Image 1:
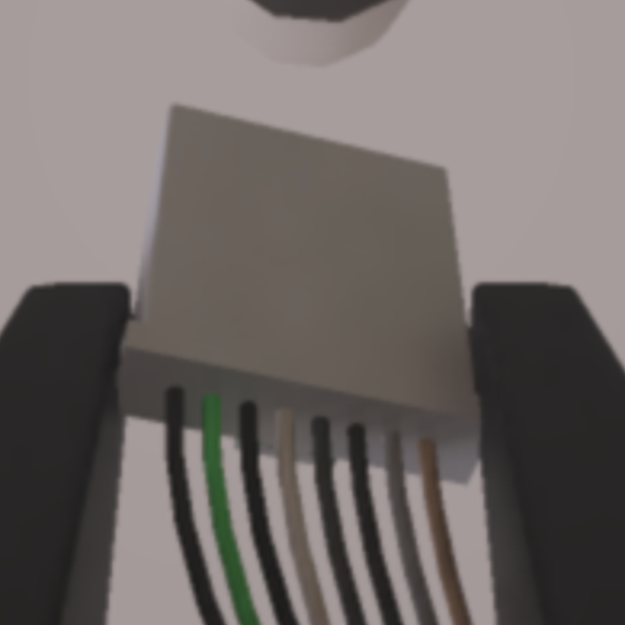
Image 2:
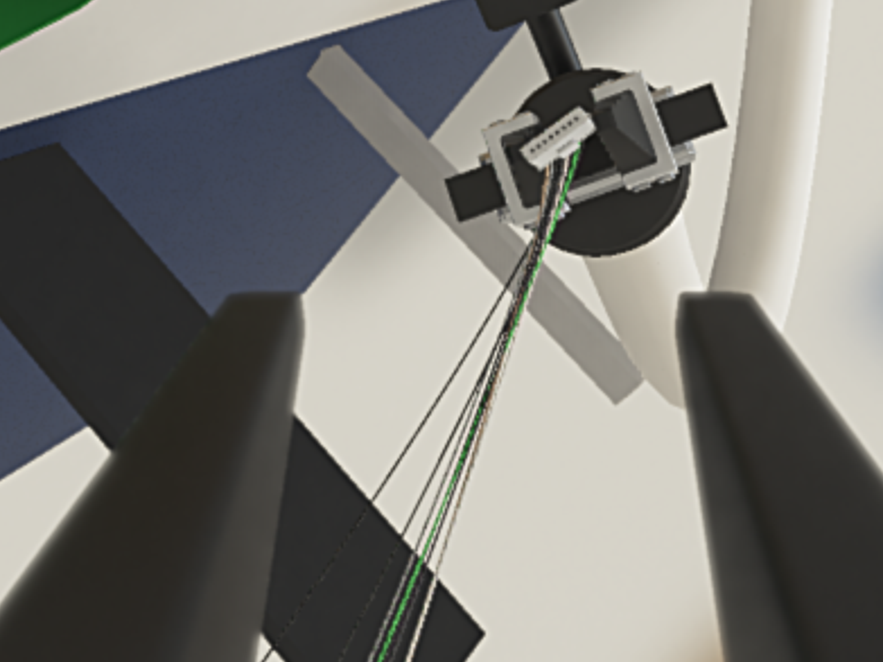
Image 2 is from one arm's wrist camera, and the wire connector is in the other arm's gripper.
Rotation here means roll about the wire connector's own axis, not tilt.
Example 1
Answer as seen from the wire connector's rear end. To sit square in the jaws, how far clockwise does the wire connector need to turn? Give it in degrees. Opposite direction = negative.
-16.3
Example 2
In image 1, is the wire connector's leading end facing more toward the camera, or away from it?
Away
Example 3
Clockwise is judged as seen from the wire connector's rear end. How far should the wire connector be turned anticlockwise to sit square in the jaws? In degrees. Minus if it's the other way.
16.3
